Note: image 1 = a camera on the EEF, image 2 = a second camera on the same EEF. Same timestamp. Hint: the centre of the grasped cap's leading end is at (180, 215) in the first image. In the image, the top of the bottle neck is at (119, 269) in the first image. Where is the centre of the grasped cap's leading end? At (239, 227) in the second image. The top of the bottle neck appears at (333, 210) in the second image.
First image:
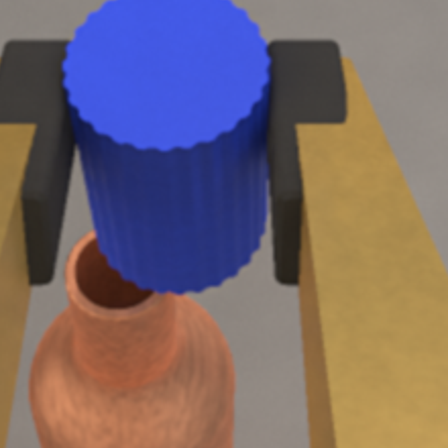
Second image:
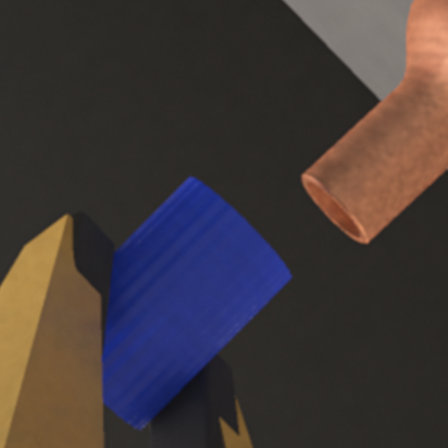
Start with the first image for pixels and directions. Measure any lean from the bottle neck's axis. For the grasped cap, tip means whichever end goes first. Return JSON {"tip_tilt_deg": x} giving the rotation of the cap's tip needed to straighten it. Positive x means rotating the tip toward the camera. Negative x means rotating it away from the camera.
{"tip_tilt_deg": 2}

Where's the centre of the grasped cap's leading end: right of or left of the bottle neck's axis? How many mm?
right, 7.4 mm

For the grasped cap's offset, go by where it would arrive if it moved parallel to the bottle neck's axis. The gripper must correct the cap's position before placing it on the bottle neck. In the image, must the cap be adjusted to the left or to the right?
To the left

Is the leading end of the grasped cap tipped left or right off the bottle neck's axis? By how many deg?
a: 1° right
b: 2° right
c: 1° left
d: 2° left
b

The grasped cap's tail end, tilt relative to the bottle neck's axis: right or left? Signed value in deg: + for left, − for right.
2
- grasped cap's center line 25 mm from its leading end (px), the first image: (168, 83)
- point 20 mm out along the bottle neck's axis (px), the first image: (107, 173)
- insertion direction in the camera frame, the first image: [0.00, 0.66, 0.75]
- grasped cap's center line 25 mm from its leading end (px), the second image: (107, 360)
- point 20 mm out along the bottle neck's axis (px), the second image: (226, 309)
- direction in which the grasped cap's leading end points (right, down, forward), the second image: [0.71, -0.71, 0.04]
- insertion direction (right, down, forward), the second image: [0.73, -0.68, 0.02]
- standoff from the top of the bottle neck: 11.4 mm
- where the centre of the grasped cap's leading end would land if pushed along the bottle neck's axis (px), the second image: (301, 170)
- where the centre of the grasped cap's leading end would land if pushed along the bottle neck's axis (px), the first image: (182, 266)
